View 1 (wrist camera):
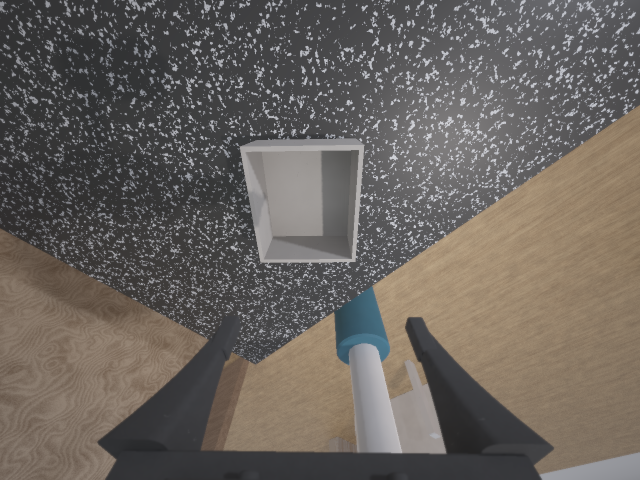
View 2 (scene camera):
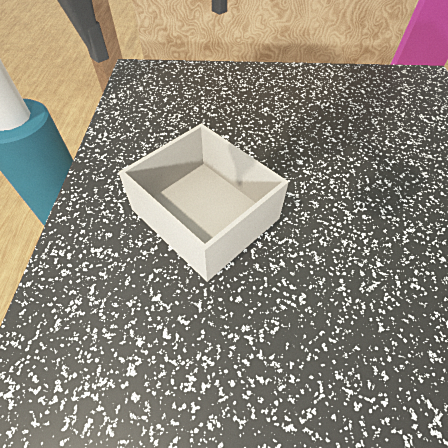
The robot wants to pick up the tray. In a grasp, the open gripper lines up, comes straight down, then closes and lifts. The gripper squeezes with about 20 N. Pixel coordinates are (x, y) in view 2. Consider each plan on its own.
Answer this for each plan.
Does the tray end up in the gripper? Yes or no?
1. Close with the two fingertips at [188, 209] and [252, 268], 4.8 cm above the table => Yes
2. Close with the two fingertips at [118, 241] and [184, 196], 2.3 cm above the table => Yes
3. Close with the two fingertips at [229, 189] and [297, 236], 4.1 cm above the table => Yes
